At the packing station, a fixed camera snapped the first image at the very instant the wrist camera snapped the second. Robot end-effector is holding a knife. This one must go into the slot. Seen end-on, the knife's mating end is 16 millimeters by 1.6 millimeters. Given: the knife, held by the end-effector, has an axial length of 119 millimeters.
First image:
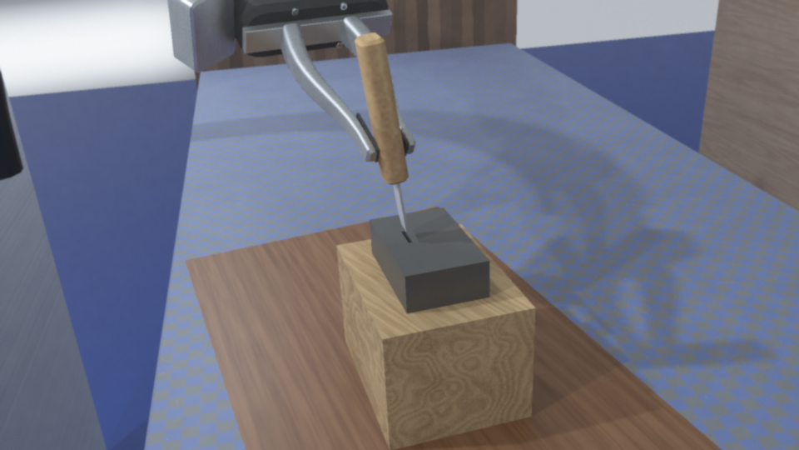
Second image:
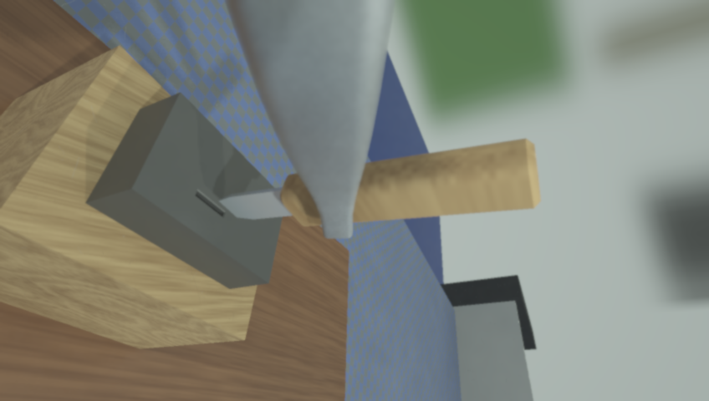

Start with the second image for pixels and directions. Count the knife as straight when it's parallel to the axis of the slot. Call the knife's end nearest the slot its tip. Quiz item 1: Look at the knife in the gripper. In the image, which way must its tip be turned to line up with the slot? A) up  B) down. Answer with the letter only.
B

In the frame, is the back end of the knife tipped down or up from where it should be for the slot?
down

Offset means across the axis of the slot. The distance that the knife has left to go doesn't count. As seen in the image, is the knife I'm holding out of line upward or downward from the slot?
downward

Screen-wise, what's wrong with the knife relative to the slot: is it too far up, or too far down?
It's too far down on the screen.

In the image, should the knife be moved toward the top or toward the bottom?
Top

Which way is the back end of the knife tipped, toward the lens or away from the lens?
Toward the lens

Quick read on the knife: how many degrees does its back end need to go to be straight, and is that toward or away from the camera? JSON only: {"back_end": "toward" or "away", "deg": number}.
{"back_end": "away", "deg": 5}

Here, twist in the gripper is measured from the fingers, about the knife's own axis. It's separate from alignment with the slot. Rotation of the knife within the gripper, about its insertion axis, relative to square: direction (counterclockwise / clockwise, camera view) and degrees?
clockwise, 12°
